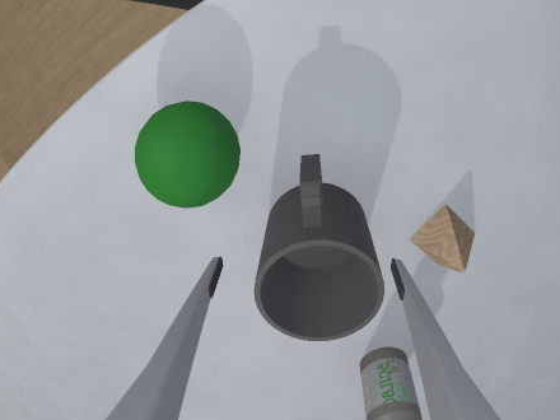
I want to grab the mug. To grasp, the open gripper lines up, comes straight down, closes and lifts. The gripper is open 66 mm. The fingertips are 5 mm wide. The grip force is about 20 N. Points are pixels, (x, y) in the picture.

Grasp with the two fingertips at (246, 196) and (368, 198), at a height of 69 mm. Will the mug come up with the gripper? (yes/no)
no
